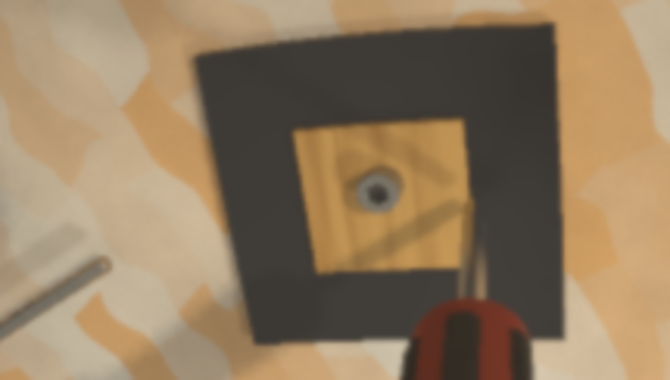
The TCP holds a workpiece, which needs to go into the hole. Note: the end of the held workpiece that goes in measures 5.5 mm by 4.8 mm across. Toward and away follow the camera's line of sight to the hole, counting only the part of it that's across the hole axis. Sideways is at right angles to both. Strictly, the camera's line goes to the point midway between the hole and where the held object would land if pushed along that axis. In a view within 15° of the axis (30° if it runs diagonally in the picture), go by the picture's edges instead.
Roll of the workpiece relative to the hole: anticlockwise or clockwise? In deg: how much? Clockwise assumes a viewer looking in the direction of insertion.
Hard to tell from this view: somewhere between 27° clockwise and 9° anticlockwise. I'd look again from closer, or from another side.

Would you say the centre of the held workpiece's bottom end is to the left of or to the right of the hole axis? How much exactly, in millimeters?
Right, 22.3 mm

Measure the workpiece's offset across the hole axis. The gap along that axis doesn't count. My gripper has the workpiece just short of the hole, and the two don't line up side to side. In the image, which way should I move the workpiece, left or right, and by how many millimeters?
Left, 22.3 mm

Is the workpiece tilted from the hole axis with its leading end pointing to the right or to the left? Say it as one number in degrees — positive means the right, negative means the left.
-6

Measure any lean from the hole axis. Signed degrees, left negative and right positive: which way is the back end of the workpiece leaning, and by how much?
+6°
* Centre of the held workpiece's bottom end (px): [473, 207]
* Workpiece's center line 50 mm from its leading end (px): [471, 298]
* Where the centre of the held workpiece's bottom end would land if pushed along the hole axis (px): [473, 206]
